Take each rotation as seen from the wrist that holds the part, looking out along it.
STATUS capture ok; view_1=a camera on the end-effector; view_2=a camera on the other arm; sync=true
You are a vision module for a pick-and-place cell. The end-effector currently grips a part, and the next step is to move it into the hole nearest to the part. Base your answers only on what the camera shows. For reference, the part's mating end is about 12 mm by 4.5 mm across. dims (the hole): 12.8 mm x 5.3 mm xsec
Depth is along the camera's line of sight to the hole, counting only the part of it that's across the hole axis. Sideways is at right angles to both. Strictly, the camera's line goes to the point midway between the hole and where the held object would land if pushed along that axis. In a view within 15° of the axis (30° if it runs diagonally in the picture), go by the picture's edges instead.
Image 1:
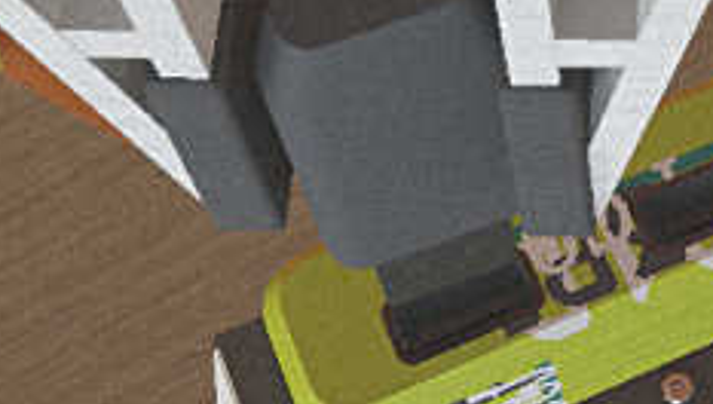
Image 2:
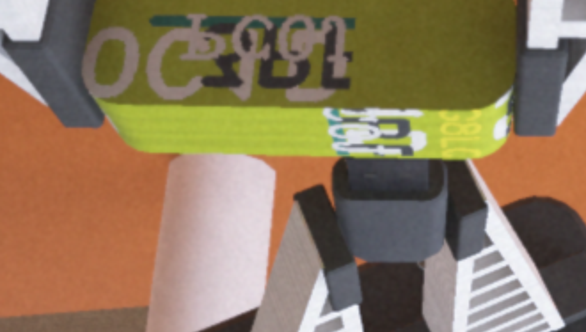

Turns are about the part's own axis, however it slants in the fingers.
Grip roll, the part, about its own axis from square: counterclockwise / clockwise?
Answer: counterclockwise

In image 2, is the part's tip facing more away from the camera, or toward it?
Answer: toward
